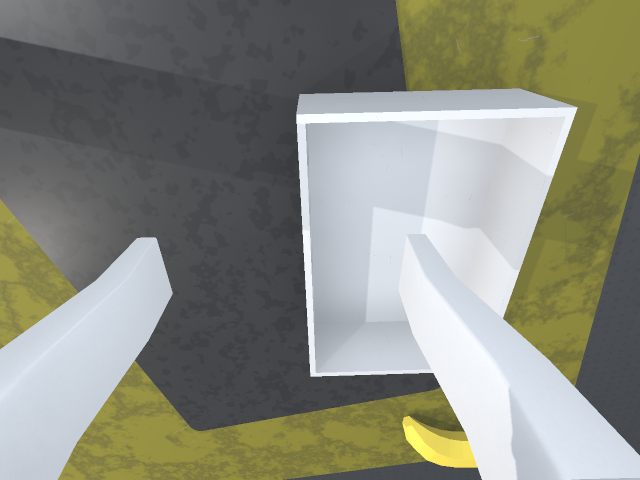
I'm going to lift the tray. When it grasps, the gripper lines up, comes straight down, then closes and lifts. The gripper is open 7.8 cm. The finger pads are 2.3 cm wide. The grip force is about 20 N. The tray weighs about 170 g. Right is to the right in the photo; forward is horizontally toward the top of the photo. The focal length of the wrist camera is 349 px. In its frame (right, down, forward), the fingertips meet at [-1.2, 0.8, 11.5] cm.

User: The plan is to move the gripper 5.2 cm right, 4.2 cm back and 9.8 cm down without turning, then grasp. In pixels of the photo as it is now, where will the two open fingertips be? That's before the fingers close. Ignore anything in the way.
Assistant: [318, 226] and [441, 225]

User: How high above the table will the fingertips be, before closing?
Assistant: 2.3 cm

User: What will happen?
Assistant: A finger hits the tray on the way in.
